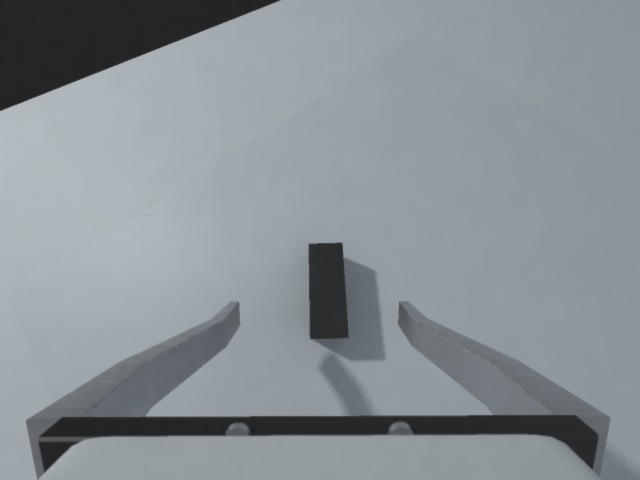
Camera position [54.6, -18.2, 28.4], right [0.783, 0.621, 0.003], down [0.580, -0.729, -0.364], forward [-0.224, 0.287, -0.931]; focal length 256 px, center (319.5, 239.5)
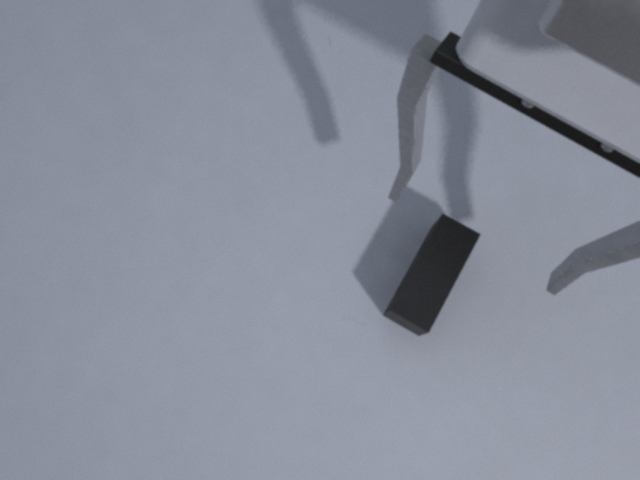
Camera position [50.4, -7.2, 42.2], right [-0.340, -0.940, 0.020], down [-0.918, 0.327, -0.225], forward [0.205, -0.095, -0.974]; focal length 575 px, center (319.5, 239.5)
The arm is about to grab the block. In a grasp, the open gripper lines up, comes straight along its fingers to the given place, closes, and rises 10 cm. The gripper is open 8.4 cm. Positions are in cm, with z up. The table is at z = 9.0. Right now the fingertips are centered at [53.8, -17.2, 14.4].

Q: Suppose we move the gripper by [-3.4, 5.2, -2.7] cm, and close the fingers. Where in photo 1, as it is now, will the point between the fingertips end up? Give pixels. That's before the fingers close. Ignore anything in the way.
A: [327, 227]

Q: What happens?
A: The fingers miss it, and close on air.

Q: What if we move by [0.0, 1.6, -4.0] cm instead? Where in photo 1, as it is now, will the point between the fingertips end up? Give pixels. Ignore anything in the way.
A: [333, 300]

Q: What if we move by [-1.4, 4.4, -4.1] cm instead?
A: [340, 258]

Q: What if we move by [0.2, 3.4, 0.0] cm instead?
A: [359, 266]

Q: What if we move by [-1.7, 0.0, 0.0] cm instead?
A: [294, 292]
